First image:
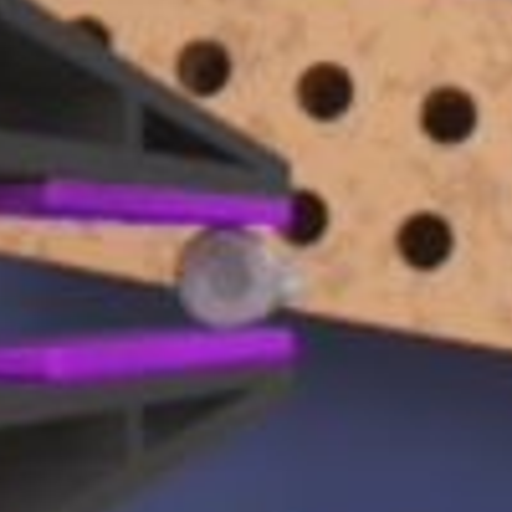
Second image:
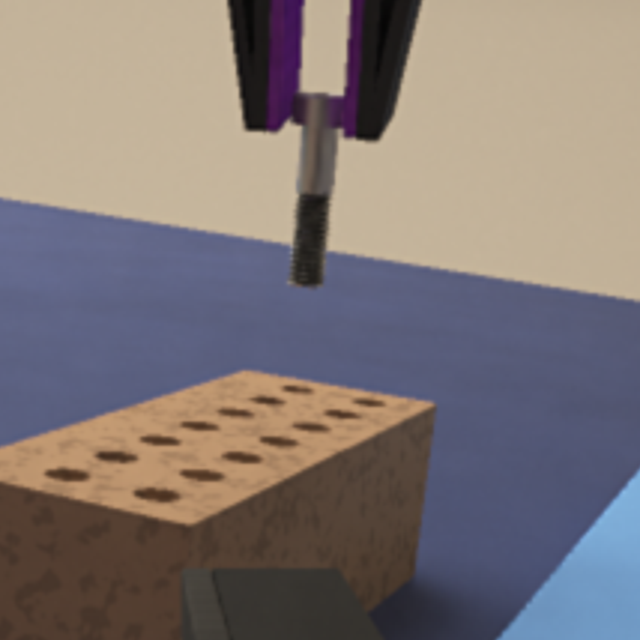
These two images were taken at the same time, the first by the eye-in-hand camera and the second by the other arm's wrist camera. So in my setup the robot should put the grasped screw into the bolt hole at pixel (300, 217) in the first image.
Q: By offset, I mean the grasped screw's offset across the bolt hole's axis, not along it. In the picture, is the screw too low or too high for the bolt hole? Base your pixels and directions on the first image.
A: It's too low in the picture.
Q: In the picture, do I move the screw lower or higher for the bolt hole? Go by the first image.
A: Move it higher in the picture.
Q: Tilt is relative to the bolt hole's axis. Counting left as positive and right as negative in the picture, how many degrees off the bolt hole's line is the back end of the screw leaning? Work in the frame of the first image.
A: 2°
